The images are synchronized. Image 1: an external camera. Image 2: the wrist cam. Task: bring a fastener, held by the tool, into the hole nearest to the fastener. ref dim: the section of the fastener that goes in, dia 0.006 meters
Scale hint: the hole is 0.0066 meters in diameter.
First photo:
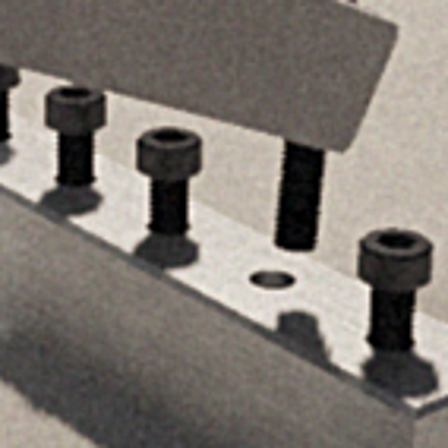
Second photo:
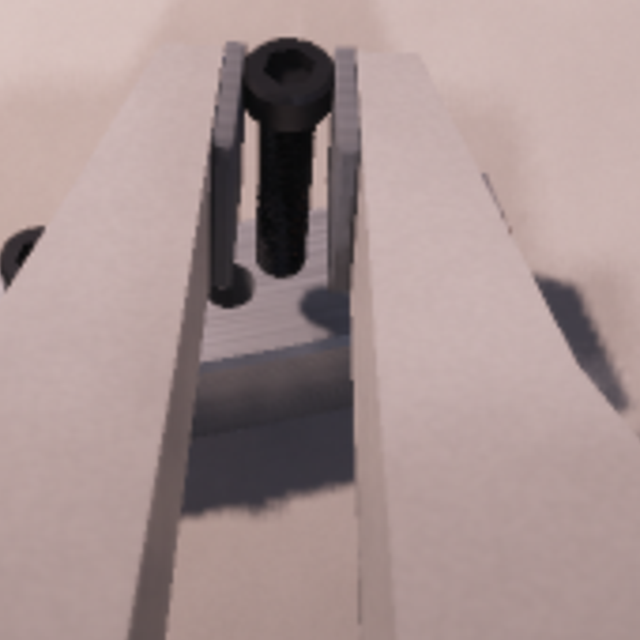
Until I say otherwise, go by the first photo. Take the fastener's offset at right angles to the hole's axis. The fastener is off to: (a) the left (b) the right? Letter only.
b
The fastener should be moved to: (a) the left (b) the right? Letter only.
a
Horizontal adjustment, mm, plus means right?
-2.7 mm
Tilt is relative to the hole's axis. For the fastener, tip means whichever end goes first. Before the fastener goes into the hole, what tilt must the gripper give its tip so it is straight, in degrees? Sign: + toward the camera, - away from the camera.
-4.3°
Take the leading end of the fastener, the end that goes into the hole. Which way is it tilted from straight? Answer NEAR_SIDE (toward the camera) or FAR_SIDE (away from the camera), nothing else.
NEAR_SIDE
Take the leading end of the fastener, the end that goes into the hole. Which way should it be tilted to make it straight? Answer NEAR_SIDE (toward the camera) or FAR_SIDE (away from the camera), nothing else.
FAR_SIDE
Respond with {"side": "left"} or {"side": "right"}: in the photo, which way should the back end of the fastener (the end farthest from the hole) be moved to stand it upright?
{"side": "left"}
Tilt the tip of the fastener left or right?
Right
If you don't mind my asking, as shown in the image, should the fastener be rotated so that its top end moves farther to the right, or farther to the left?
Its top end should move 3.2° farther to the left.
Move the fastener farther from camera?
Yes
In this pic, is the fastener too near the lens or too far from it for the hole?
Too near
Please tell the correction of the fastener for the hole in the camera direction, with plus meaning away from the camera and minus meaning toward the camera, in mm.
+5.2 mm
